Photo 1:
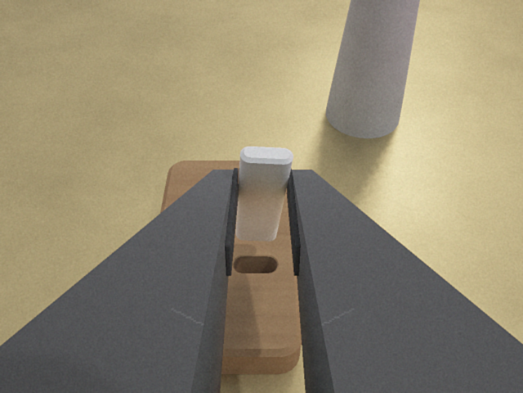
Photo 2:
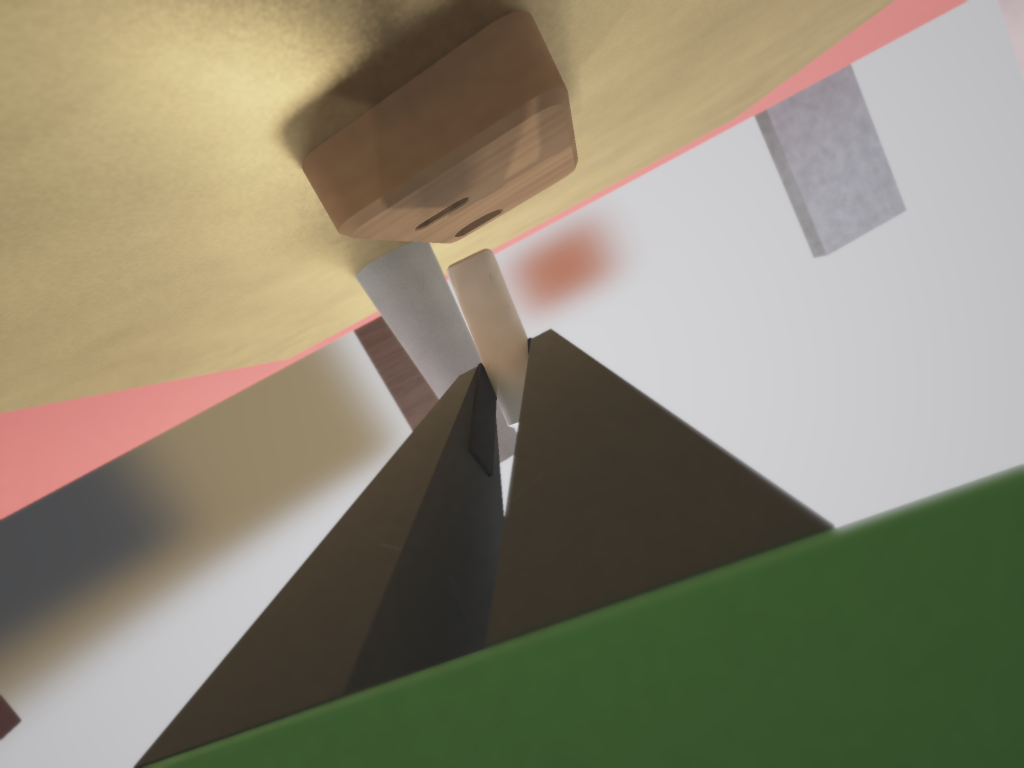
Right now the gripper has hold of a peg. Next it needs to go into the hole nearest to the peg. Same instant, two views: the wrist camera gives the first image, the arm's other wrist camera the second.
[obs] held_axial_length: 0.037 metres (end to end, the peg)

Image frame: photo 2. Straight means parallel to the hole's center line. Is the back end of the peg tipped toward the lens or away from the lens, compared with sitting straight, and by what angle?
Toward the lens, 9°
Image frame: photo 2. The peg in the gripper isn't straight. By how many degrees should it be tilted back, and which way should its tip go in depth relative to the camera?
9°, tip toward the camera
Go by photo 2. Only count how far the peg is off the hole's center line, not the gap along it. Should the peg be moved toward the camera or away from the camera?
toward the camera
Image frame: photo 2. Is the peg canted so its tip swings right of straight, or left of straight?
Right
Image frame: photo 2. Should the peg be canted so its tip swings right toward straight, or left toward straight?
Left
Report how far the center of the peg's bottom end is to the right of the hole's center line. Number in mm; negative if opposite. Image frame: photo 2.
0
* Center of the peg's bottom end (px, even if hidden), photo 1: (255, 235)
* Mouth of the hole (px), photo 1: (255, 264)
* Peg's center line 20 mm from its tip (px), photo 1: (261, 197)
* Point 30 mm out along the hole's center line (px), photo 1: (253, 193)
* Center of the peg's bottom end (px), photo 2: (468, 258)
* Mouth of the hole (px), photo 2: (442, 214)
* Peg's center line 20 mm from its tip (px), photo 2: (502, 344)
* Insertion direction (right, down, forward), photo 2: [-0.47, -0.87, -0.15]
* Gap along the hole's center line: 10 mm
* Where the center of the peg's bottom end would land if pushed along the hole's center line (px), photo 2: (445, 215)
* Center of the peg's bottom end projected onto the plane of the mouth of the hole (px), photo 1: (256, 255)
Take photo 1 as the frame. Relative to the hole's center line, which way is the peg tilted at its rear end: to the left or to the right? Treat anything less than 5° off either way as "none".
none
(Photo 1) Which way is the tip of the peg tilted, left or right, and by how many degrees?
Left, 4 degrees
